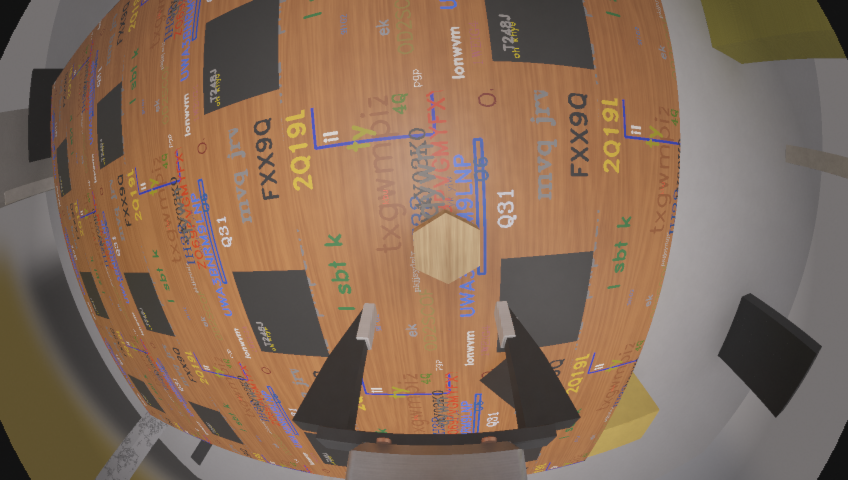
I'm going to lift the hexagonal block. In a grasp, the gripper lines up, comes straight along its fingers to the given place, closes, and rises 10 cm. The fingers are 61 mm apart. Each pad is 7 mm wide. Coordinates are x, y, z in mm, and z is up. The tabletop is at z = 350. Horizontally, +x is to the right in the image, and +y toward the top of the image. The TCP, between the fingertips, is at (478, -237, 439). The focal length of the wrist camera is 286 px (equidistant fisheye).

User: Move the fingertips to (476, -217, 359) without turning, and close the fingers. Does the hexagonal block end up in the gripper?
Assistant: No.
